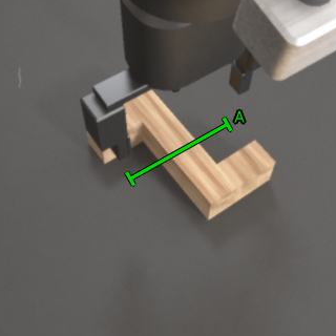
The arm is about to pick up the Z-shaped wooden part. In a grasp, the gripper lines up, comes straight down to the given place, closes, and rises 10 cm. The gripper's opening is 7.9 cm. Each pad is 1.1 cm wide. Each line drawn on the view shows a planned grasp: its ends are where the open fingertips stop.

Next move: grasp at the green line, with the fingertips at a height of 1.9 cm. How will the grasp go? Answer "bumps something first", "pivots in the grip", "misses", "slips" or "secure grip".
secure grip
